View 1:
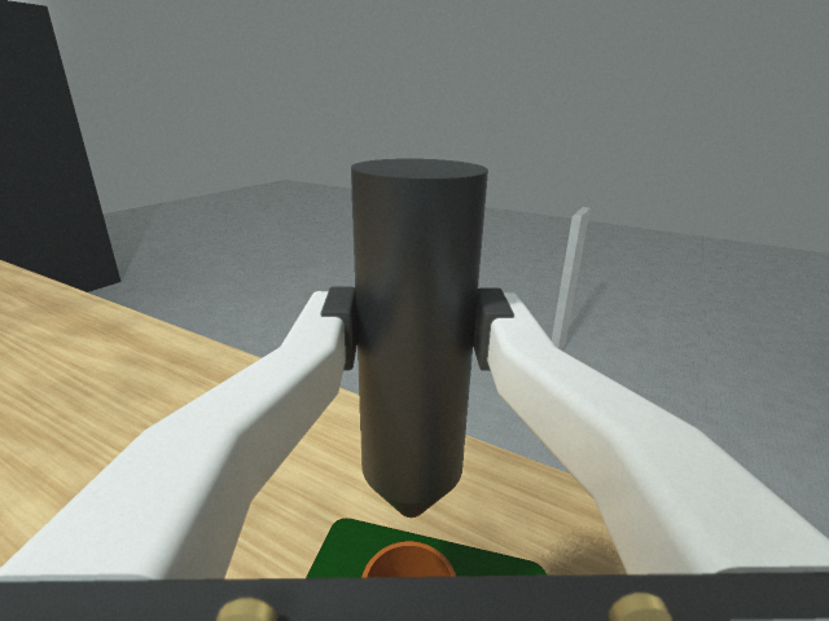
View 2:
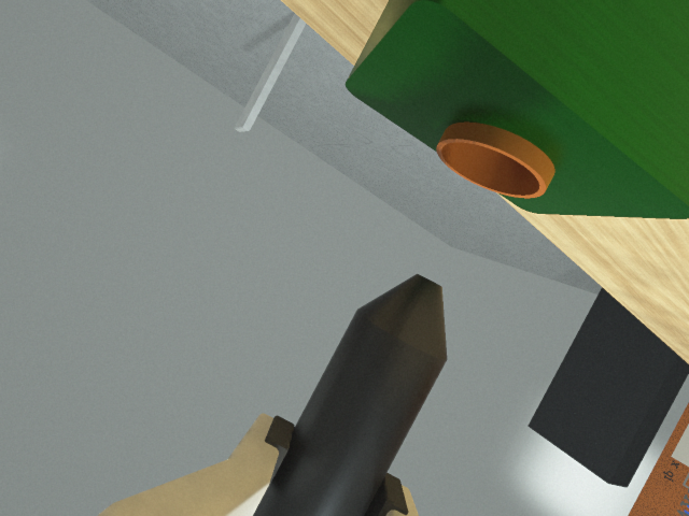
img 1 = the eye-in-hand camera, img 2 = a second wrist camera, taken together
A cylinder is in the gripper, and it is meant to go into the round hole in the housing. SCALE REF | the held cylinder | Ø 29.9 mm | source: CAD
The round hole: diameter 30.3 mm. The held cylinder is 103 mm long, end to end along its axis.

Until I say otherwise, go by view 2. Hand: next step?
It's lined up and straight, so push it straight in.
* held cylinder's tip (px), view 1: [411, 506]
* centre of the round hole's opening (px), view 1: [409, 584]
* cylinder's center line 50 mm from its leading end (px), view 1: [414, 371]
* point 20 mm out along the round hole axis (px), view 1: [410, 544]
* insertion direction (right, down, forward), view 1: [-0.02, 0.91, 0.42]
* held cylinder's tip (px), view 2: [429, 280]
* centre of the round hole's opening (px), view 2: [488, 170]
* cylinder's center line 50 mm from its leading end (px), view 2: [351, 427]
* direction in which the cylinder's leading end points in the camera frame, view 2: [0.47, -0.88, -0.01]
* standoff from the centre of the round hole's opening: 37.2 mm
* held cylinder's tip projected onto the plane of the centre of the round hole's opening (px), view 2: [487, 170]
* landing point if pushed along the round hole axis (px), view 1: [409, 584]
